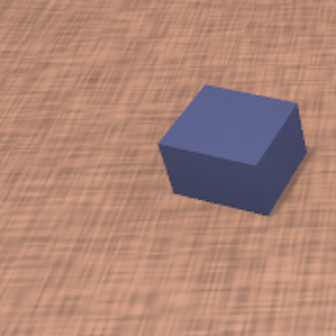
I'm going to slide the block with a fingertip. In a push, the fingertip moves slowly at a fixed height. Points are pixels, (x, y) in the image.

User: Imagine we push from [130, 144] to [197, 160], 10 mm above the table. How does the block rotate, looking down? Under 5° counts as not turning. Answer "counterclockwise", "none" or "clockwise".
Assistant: counterclockwise
